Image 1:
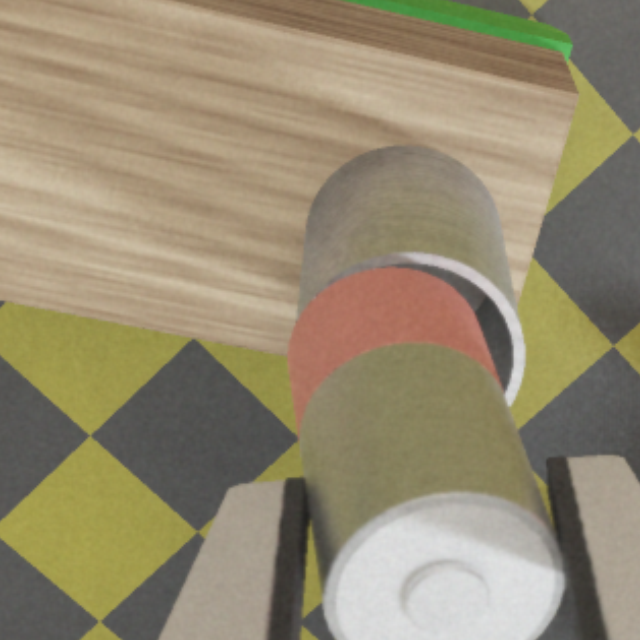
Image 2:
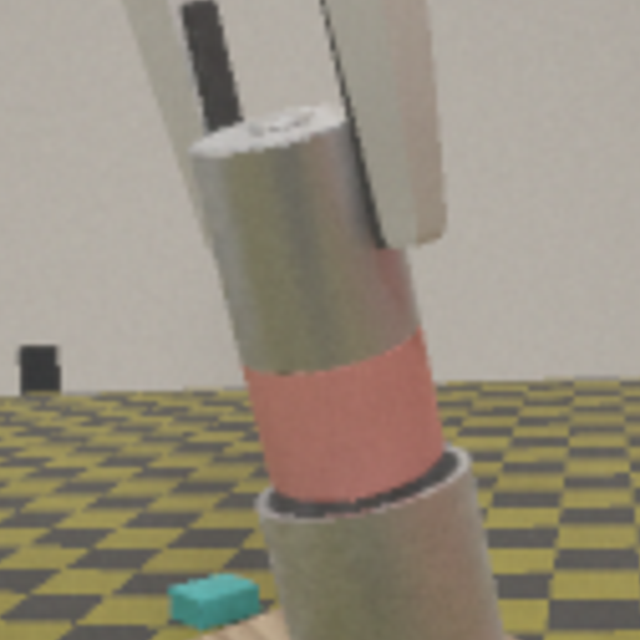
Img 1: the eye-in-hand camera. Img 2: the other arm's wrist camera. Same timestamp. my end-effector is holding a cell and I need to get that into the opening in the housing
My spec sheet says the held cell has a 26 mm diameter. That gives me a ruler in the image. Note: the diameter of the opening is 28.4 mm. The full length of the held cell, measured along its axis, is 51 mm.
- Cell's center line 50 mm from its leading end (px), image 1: (446, 594)
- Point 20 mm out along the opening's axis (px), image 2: (331, 345)
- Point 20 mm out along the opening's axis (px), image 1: (412, 434)
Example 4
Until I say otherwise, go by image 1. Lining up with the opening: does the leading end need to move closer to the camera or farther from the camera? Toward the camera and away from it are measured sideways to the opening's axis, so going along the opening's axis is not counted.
Farther
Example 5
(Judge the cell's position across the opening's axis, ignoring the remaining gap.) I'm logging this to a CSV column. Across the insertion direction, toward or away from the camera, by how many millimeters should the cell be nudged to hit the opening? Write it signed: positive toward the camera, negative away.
-2.0
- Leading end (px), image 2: (357, 461)
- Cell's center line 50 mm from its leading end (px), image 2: (281, 125)
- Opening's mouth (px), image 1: (409, 360)
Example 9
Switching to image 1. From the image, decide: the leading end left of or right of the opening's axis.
Left
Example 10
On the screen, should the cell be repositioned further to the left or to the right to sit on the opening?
It should be repositioned further to the right.
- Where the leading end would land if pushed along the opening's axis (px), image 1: (385, 347)
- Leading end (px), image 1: (385, 354)
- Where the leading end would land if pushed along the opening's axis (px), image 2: (359, 472)
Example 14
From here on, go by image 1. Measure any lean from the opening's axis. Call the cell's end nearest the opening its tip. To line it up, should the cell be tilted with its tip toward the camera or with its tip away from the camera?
Tilt it 4° with its tip away from the camera.
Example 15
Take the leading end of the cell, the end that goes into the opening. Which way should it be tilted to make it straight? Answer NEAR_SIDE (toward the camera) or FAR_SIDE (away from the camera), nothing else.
FAR_SIDE
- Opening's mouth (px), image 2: (362, 479)
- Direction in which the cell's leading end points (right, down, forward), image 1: [-0.16, -0.59, 0.79]
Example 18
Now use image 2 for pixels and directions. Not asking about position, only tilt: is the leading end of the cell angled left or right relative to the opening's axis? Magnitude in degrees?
Left, 1°
